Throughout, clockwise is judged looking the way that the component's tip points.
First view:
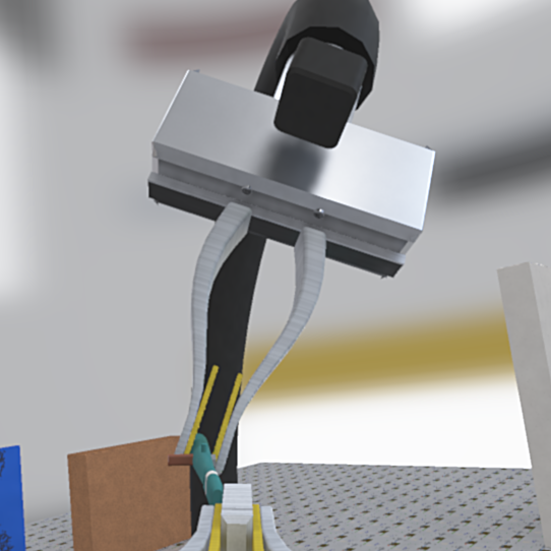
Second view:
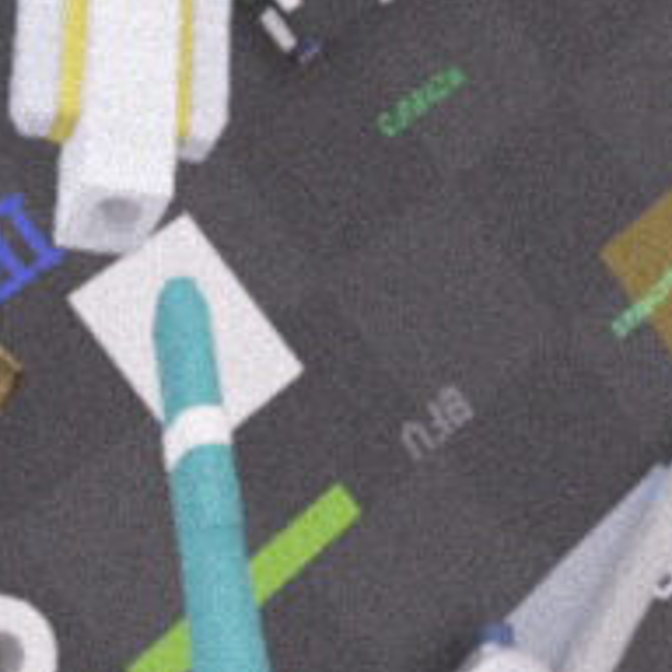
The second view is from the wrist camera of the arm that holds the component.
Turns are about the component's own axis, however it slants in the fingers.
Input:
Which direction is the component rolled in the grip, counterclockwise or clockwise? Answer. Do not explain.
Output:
clockwise
